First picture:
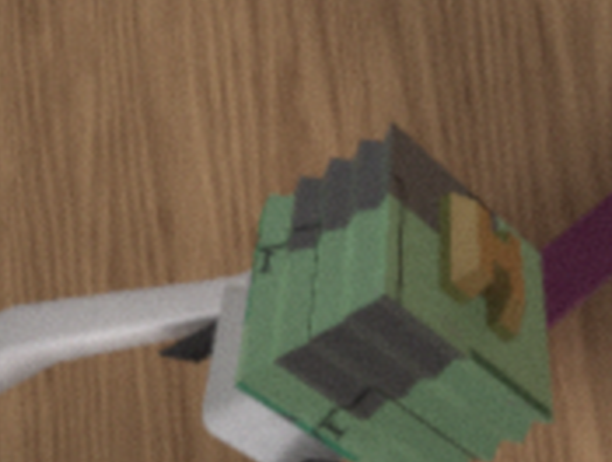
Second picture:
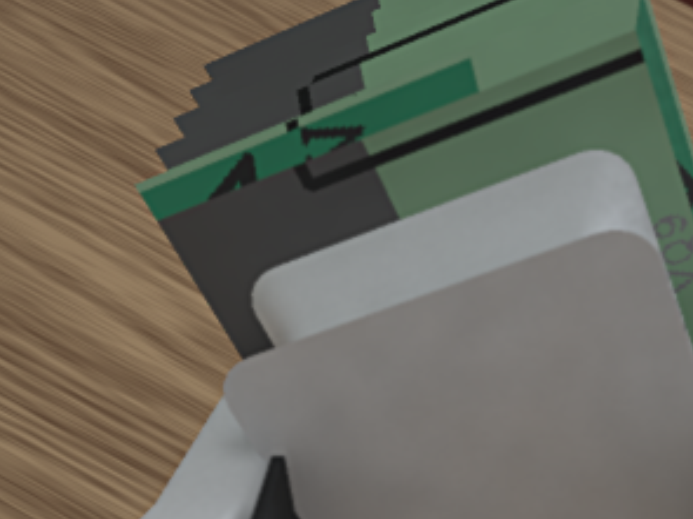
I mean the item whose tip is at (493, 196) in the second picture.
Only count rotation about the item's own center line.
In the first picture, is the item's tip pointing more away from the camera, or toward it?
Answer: toward
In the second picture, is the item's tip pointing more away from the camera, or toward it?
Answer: away
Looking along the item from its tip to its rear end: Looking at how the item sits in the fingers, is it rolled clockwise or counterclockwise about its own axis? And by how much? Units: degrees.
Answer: 19° clockwise
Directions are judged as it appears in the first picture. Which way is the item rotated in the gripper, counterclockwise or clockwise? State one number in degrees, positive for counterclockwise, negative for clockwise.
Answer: -19
